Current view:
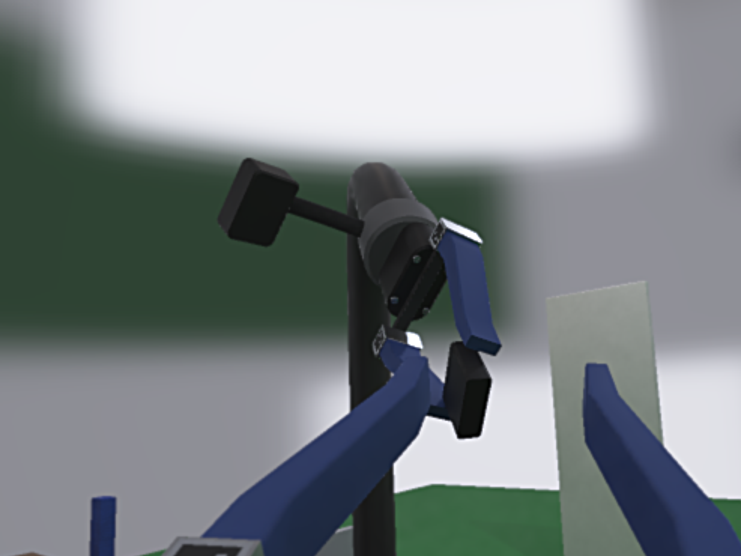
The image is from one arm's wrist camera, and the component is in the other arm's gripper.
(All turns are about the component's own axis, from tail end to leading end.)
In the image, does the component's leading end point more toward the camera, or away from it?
Toward

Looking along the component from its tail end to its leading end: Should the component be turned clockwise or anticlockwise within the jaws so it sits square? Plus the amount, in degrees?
Anticlockwise, 21°

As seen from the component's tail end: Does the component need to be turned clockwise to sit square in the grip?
No

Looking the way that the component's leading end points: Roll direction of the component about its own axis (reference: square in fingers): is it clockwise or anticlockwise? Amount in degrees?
Clockwise, 21°

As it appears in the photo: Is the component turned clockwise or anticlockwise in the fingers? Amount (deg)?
Anticlockwise, 21°
